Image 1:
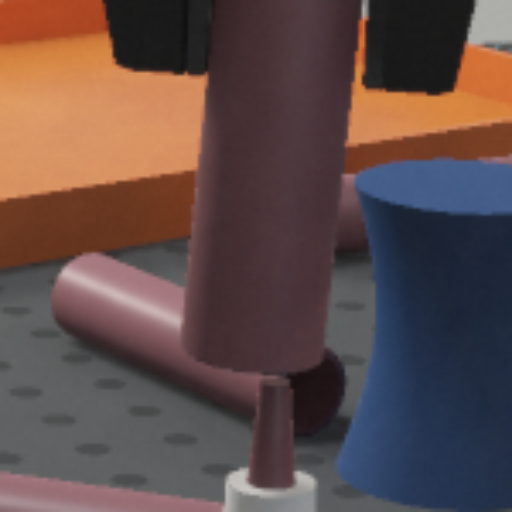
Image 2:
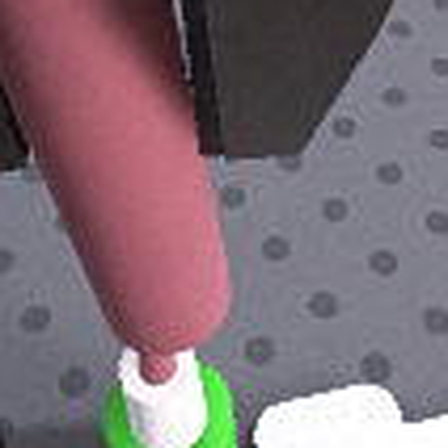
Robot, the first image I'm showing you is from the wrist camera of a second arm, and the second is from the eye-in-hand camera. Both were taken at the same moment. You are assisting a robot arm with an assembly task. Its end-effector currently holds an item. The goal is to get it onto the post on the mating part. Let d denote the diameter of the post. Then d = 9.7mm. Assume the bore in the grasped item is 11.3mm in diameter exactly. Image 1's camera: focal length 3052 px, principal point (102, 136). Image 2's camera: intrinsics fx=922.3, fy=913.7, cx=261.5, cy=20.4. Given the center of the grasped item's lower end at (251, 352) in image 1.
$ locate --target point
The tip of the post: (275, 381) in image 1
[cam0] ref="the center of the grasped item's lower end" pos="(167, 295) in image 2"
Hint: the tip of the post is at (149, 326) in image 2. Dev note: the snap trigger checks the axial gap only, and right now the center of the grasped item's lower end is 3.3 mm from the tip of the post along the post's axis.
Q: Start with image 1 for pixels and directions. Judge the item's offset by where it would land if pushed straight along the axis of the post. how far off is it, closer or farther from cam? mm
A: closer, 1.6 mm
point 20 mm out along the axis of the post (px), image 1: (283, 180)
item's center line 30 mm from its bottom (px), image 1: (283, 47)
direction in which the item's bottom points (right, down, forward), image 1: [-0.09, 0.97, 0.24]
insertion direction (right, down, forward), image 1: [-0.03, 0.97, 0.23]
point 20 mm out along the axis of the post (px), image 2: (128, 231)
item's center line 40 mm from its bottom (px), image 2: (90, 51)
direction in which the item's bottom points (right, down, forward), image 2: [0.07, 0.68, 0.73]
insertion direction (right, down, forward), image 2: [0.01, 0.69, 0.73]
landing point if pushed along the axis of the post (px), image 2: (169, 309)
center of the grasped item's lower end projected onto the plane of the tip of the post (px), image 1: (249, 385)
